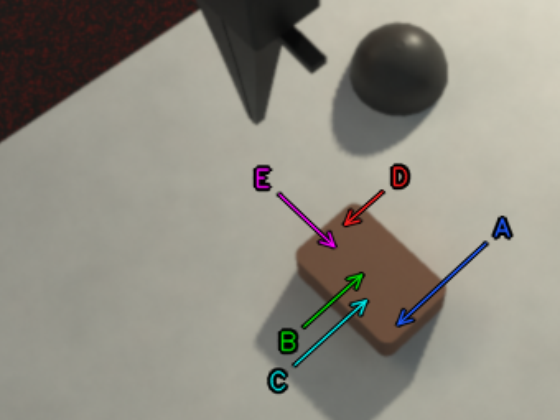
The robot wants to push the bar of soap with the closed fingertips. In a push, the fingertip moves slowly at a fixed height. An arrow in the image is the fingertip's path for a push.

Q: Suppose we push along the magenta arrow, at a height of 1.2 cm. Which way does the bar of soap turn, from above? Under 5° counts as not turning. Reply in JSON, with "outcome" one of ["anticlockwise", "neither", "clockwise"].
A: {"outcome": "neither"}
